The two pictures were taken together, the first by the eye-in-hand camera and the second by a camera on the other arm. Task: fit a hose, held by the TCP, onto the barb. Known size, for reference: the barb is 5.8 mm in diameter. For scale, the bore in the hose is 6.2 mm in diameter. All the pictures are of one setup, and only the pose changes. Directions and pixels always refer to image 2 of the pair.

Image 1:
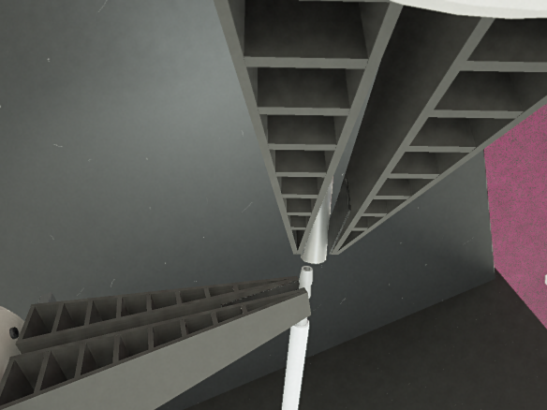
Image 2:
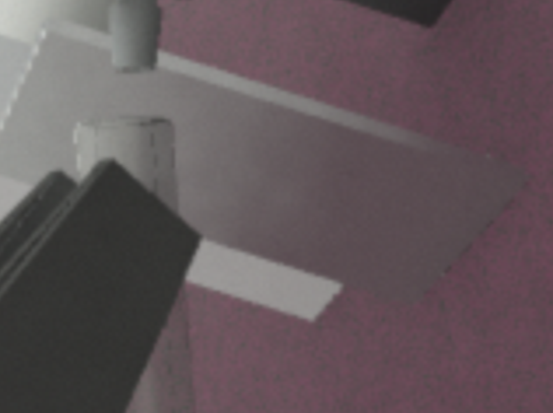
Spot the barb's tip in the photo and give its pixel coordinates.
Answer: (134, 70)

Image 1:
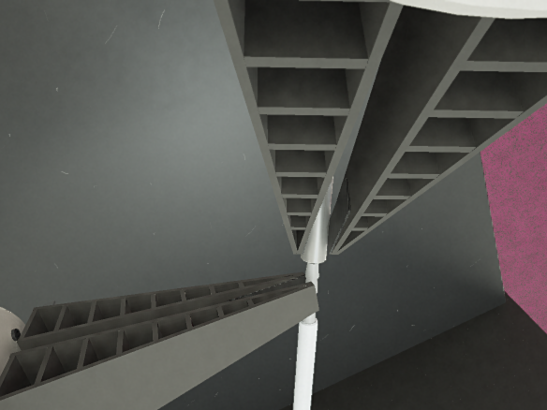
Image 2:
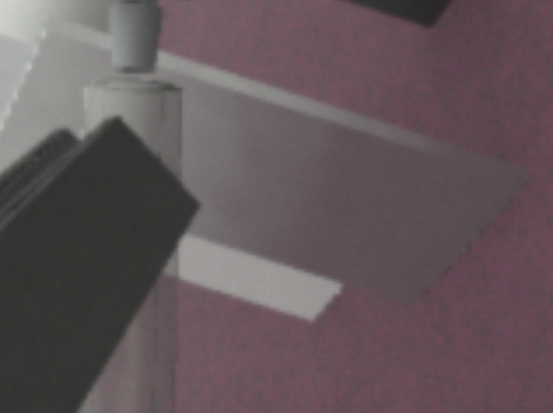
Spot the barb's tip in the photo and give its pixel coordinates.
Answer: (134, 70)

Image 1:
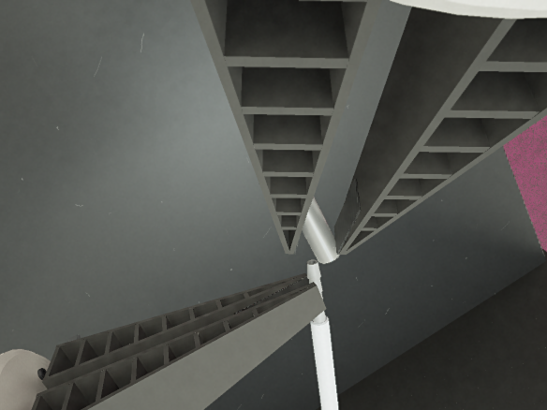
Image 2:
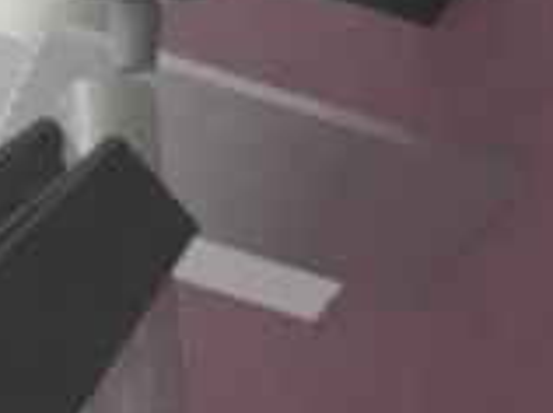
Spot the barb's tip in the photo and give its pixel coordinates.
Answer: (134, 70)

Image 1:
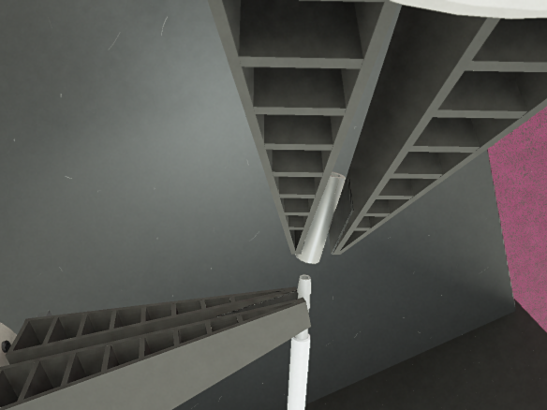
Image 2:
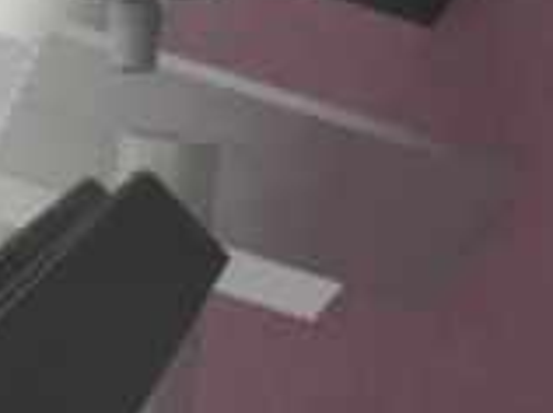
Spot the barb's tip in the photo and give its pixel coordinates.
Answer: (134, 70)

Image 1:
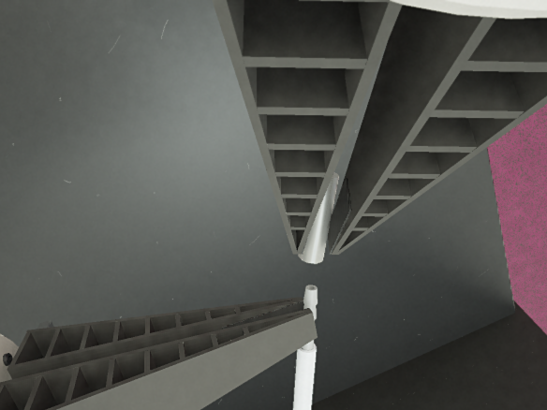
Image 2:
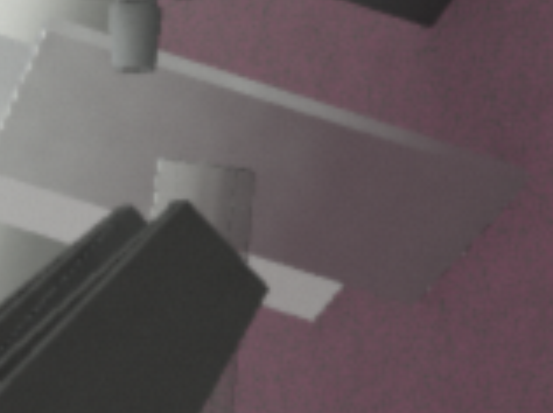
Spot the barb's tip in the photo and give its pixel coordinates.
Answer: (134, 70)

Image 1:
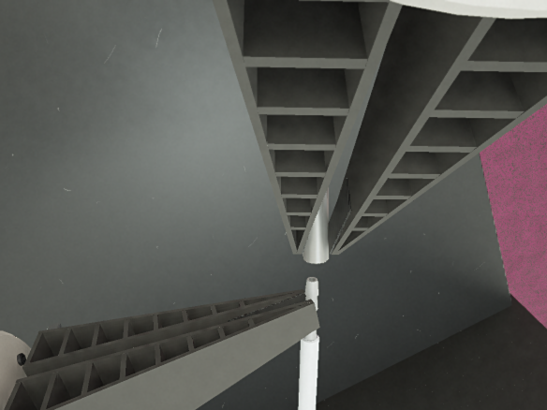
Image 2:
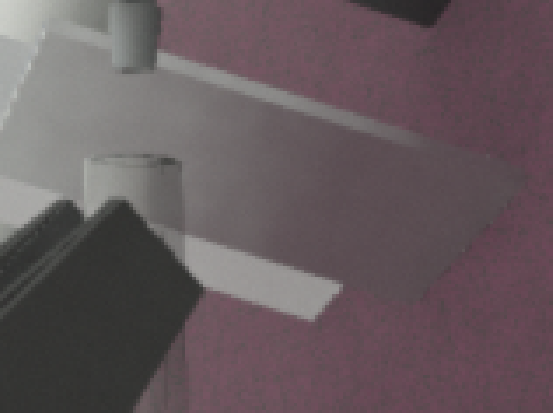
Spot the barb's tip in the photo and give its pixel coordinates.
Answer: (134, 70)
